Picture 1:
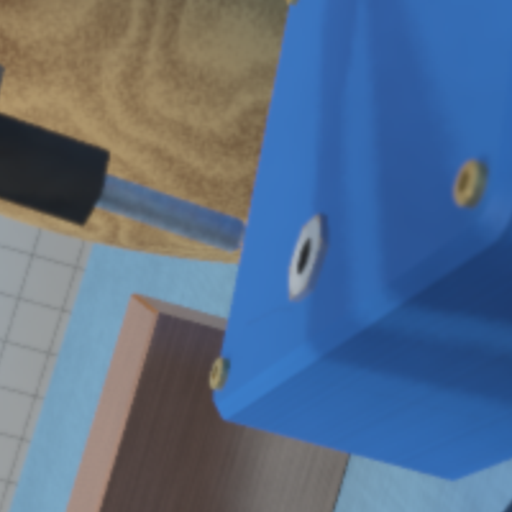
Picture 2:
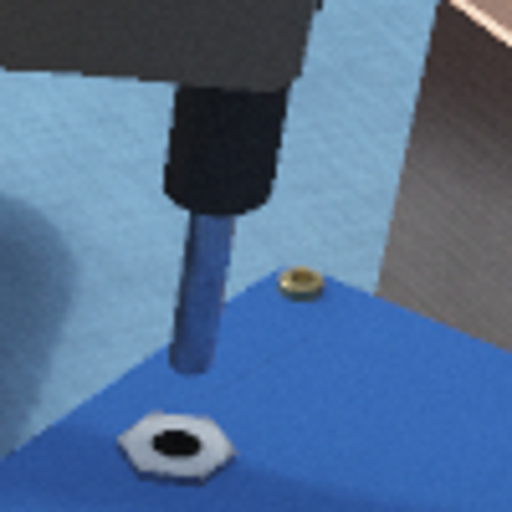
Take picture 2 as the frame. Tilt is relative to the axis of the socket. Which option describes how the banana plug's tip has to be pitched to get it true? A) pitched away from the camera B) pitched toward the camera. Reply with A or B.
B
